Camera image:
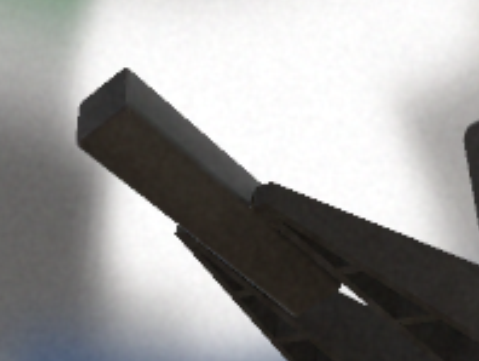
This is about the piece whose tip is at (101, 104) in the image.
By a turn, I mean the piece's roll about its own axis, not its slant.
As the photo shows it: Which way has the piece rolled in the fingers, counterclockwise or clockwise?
counterclockwise

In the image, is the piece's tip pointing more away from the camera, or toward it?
toward
